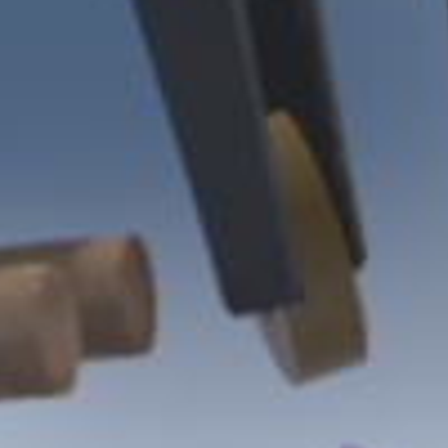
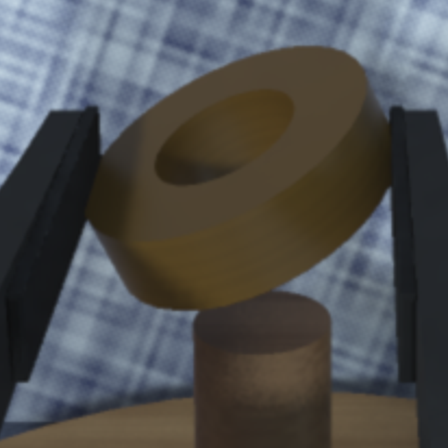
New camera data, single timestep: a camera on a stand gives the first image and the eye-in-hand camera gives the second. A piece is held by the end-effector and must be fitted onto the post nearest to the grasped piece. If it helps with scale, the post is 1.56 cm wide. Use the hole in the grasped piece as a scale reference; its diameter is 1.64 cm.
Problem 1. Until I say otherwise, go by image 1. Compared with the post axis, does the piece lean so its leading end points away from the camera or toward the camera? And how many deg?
Toward, 22 degrees
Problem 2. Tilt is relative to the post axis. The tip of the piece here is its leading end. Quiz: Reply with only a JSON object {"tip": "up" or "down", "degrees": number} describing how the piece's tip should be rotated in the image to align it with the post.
{"tip": "up", "degrees": 13}
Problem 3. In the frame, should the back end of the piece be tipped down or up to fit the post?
down
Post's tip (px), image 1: [139, 294]
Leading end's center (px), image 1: [251, 262]
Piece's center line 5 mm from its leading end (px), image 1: [289, 249]
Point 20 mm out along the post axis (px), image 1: [293, 280]
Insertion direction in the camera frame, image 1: [-0.97, 0.07, 0.25]
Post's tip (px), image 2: [262, 320]
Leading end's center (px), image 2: [259, 203]
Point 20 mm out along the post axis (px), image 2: [260, 150]
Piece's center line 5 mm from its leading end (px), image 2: [240, 167]
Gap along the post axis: 15 mm
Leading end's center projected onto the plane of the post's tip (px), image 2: [260, 332]
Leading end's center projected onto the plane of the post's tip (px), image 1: [136, 273]
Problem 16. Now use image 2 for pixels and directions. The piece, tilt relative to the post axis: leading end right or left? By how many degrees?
Right, 23 degrees
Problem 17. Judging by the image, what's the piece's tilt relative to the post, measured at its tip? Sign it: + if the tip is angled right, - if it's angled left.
23°
